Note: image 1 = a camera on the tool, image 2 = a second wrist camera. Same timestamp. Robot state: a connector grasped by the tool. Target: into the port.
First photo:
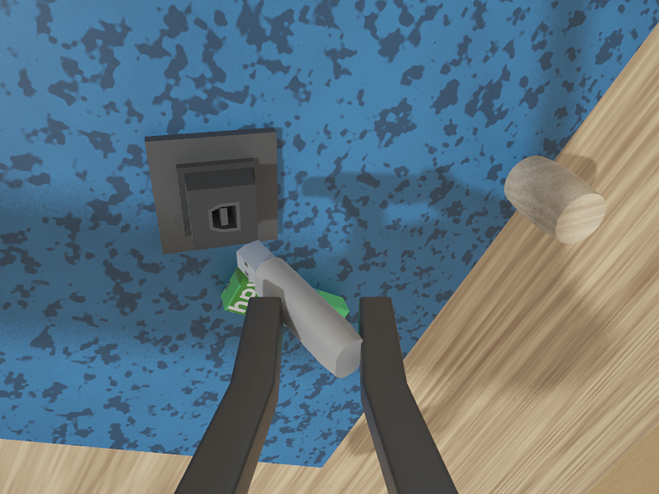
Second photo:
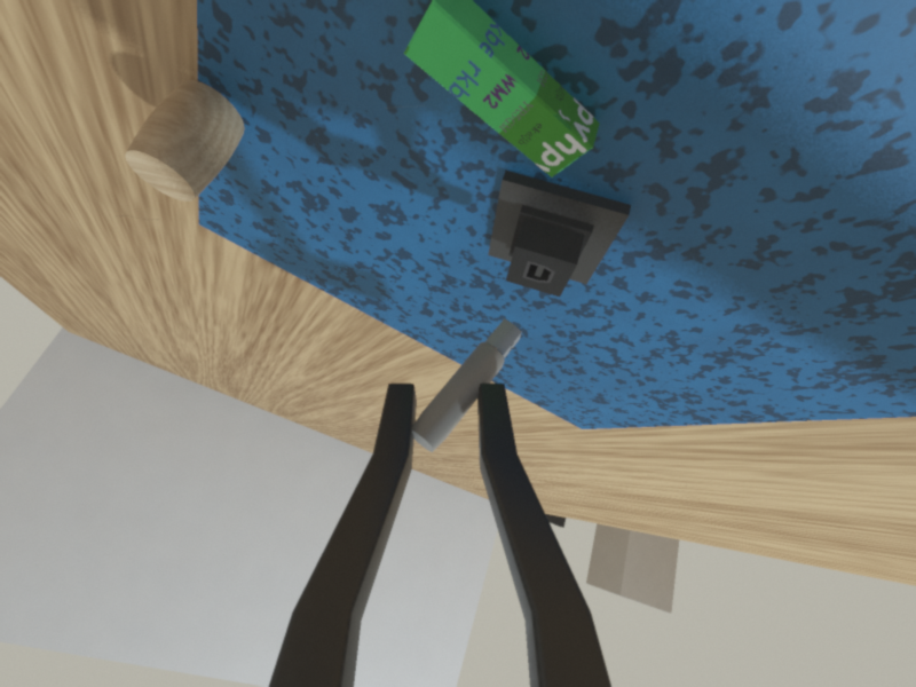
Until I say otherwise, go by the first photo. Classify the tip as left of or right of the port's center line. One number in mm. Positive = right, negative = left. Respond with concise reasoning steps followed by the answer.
Tip at (247, 254), port at (224, 217)
Gap along the axis ≈ 24.3 mm
Pushed straight in, it lands at (234, 214)
Its miss has a component of 10.6 px right
Scale that way ≈ 3.07 px/mm
Offset = 10.6 / 3.07 = 3.5 mm
Answer: 3.5

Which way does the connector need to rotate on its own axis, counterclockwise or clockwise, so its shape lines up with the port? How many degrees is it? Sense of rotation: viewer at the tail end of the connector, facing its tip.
Clockwise, 2°

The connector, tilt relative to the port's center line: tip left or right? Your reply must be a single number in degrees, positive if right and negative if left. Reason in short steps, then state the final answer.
Tip at (247, 254)
30 mm back along its center line: (305, 313)
If it were straight, that would be at (269, 319)
The difference has a component of 37.5 px right
At about 3.94 px/mm, that's 37.5 / 3.94 = 9.5 mm
Its tail end leans asin(9.5 / 30) = 18° that way, so its tip points left
Answer: -18

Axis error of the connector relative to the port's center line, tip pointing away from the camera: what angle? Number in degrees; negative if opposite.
-7
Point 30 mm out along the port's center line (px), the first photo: (239, 269)
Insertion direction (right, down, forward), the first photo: [-0.31, -0.54, 0.79]
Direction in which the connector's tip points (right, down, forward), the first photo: [-0.60, -0.51, 0.61]
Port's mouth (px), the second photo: (538, 273)
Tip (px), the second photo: (512, 329)
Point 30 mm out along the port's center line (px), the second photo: (517, 346)
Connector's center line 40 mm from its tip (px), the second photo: (439, 419)
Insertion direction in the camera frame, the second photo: [0.31, -0.87, 0.38]
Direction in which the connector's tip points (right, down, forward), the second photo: [0.60, -0.70, 0.38]
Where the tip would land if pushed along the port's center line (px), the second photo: (529, 272)

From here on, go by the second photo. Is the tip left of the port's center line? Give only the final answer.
Yes

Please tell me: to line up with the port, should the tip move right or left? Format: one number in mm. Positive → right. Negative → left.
3.4

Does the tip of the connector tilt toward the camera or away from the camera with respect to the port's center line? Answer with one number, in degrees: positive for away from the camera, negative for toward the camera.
4

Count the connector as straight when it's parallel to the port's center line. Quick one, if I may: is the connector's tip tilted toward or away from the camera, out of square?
Away
